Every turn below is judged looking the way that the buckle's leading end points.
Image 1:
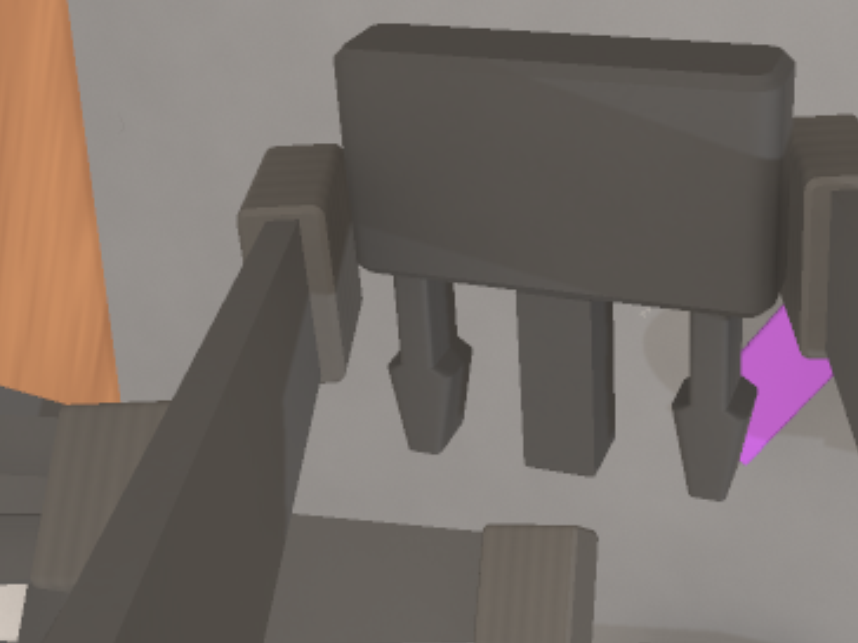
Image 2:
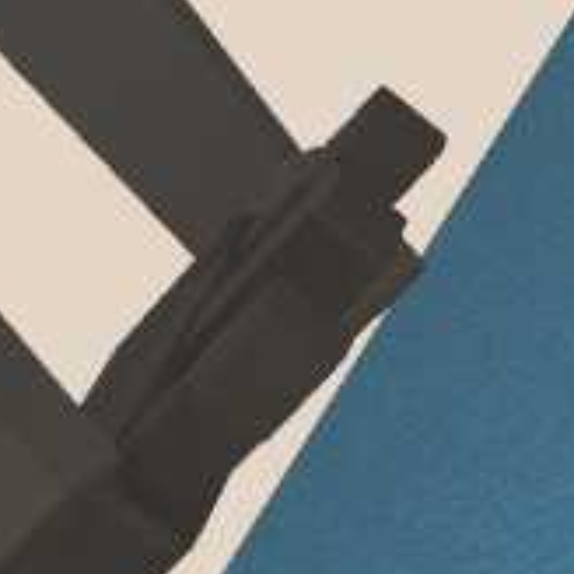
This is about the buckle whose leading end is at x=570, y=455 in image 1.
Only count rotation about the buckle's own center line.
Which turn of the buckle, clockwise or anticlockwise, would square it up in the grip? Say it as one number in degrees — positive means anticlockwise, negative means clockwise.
19.1
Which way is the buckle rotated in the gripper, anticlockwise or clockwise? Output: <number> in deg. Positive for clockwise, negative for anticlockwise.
19.1
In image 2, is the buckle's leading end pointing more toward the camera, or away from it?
toward
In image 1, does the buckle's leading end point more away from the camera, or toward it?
away
